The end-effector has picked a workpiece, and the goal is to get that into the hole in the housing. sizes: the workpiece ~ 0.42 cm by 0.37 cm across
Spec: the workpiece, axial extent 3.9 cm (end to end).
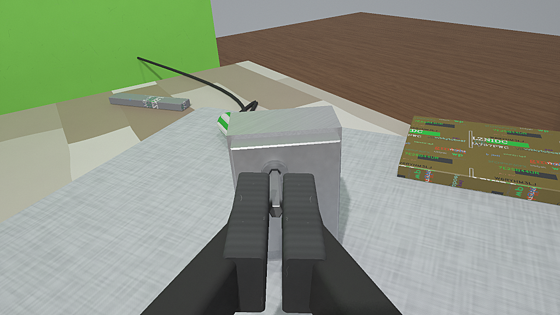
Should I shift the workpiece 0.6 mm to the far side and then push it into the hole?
No. Tilt the workpiece's tail end 17° to the far side, pivoting on its tip. Turn it 5° counterclockwise, as seen from its tail end. Then make that move, and guide it straight in.

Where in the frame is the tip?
(274, 175)

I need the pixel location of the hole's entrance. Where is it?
(274, 174)

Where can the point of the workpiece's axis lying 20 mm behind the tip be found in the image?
(275, 190)

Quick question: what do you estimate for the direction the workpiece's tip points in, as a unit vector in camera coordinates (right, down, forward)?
[-0.02, -0.22, 0.98]

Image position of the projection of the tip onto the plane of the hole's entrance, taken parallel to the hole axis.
(274, 173)

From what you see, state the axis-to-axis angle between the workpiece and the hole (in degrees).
17°
